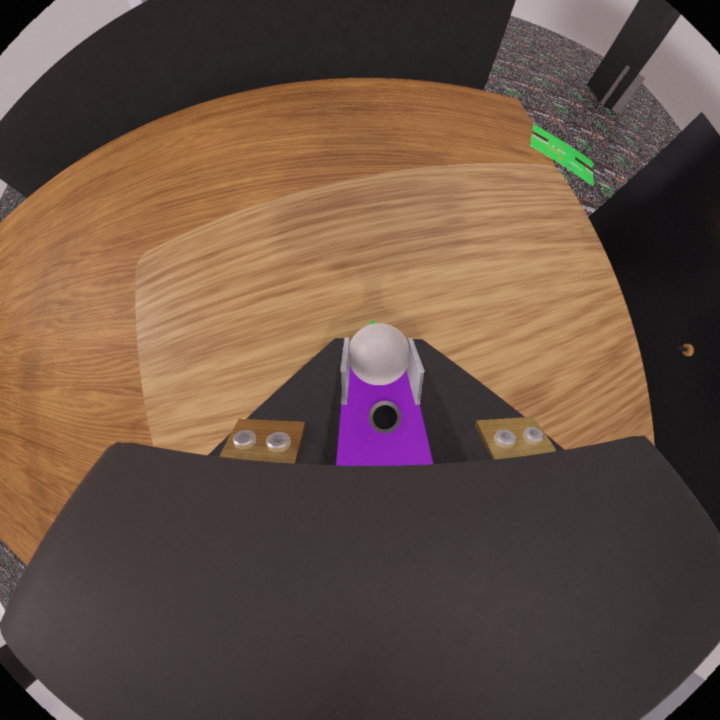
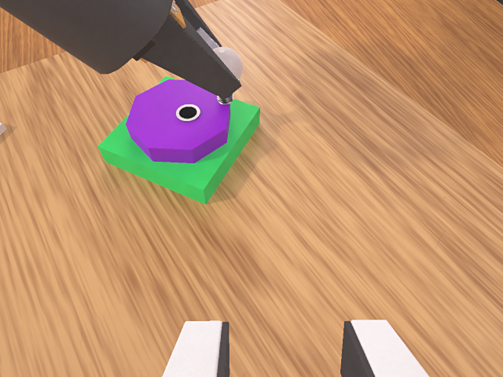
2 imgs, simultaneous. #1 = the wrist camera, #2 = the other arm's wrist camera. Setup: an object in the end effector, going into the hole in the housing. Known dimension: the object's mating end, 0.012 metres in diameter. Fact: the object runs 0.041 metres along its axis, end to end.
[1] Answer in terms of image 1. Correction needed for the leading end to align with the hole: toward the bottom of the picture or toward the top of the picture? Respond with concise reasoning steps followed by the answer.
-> Leading end at (376, 362), hole at (385, 417)
Gap along the axis ≈ 0.2 mm
Pushed straight in, it lands at (376, 362)
Its miss has a component of 55.4 px toward the top of the picture
Scale that way ≈ 1.91 px/mm
Offset = 55.4 / 1.91 = 29.0 mm
Final answer: Down
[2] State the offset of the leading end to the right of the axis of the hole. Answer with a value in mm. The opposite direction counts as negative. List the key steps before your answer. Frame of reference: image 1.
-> Leading end at (376, 362), hole at (385, 417)
Gap along the axis ≈ 0.2 mm
Pushed straight in, it lands at (376, 362)
Its miss has a component of 8.8 px left
Scale that way ≈ 1.91 px/mm
Offset = 8.8 / 1.91 = 4.6 mm
Final answer: -4.6
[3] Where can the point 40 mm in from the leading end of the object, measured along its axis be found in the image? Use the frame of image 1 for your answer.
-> (380, 349)
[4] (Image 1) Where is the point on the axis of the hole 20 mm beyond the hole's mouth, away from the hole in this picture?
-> (388, 420)
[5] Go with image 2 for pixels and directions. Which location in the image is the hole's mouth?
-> (188, 112)
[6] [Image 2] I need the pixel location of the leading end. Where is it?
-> (225, 99)
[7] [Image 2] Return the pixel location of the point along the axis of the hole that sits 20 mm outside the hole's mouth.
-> (183, 90)
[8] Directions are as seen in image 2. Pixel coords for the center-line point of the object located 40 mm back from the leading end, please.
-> (221, 51)
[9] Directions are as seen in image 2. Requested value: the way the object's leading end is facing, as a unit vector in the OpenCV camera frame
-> [0.00, 0.58, 0.82]
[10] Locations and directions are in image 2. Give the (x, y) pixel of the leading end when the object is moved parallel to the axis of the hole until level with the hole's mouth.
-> (225, 99)
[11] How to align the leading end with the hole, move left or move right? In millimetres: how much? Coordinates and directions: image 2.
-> Left, 27.9 mm
